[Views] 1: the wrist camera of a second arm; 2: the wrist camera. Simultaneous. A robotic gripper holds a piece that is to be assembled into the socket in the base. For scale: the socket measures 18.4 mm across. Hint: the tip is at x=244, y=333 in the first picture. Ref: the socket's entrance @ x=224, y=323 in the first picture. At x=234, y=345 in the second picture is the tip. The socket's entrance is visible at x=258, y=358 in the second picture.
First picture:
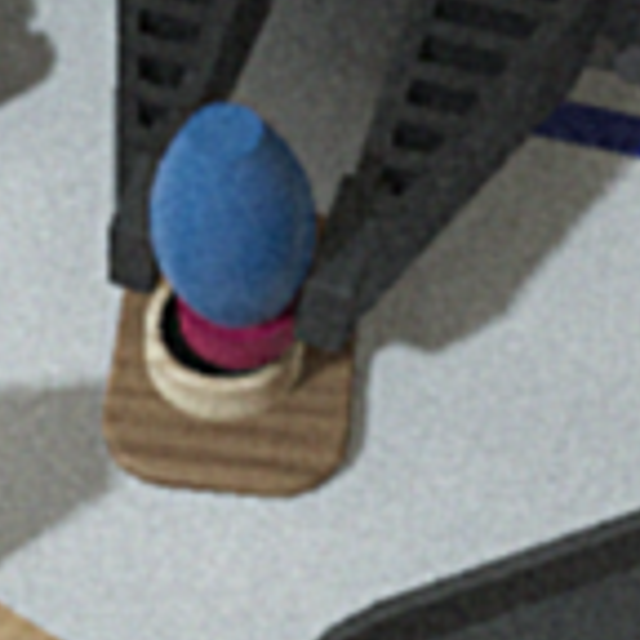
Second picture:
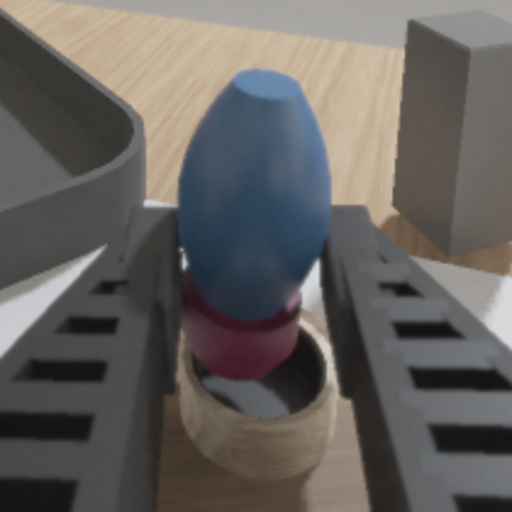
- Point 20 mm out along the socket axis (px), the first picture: x=224, y=239
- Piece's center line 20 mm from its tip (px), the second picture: x=248, y=229
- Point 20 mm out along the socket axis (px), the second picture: x=262, y=240
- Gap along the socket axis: 0.7 mm
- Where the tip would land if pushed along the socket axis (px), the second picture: x=234, y=349
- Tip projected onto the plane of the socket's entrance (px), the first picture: x=244, y=336
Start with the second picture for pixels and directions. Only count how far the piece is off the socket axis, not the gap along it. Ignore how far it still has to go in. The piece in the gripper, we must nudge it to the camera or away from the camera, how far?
To the camera, 1.1 mm.
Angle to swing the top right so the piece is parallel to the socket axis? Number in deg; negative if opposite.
-4
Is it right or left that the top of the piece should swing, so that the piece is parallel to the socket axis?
Left
